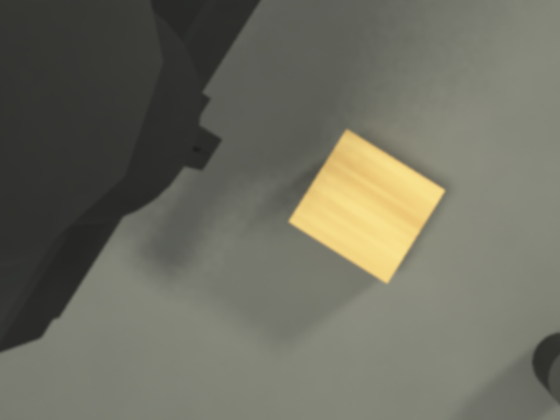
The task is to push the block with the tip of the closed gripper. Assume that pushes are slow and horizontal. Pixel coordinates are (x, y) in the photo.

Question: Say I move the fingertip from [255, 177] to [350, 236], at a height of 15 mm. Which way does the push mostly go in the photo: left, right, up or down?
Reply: right

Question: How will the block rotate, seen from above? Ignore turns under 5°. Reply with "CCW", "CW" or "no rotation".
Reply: CCW
